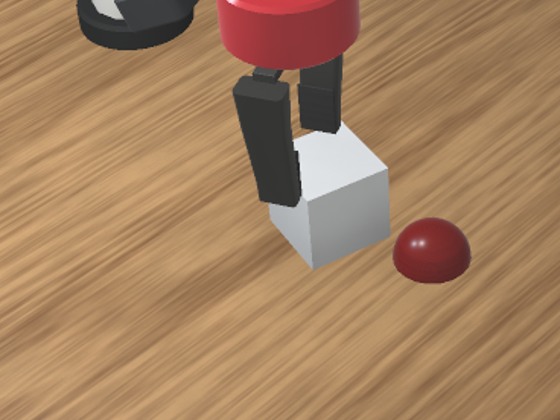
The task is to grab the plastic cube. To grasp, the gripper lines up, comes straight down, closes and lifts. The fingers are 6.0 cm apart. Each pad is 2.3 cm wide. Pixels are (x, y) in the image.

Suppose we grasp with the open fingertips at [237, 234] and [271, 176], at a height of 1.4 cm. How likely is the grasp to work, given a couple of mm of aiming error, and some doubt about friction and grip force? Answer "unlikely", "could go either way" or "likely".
unlikely
